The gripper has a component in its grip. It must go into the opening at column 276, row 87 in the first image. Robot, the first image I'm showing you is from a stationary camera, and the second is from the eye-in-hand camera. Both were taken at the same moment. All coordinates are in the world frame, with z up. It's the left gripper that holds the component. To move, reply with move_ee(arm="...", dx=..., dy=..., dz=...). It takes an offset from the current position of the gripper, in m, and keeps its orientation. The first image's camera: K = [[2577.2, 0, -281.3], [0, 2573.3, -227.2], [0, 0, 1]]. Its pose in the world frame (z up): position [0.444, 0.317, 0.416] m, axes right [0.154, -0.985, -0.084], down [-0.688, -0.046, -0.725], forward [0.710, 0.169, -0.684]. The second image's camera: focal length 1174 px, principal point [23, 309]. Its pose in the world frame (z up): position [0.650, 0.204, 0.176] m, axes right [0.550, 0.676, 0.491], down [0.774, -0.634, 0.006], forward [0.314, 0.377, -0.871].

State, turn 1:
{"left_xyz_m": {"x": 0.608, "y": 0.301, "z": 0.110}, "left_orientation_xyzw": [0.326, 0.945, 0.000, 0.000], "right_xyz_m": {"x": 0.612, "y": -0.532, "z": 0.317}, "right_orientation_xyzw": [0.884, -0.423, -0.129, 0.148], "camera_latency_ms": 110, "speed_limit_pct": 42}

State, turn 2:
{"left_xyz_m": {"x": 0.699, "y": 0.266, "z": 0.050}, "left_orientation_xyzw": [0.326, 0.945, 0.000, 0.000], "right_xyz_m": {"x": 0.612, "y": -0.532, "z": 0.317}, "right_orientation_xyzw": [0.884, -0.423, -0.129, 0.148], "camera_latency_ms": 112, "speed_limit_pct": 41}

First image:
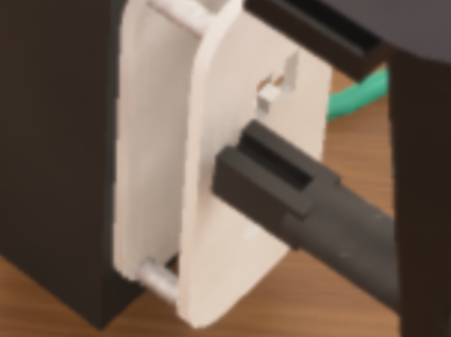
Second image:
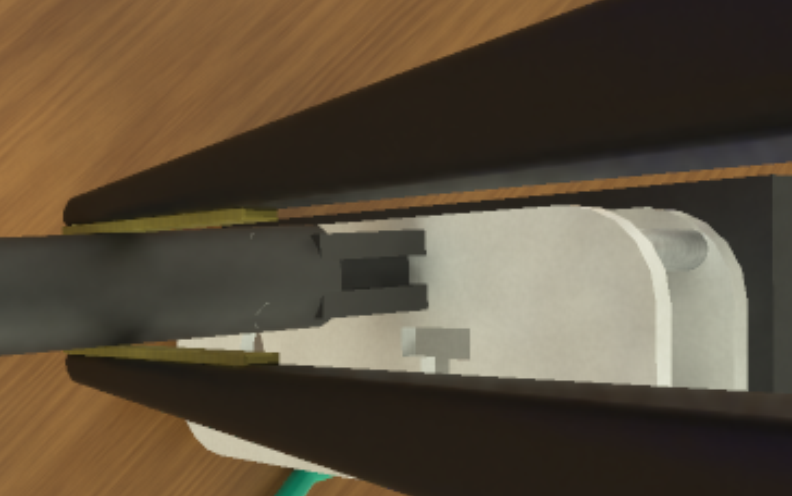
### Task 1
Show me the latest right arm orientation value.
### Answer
[0.884, -0.423, -0.129, 0.148]
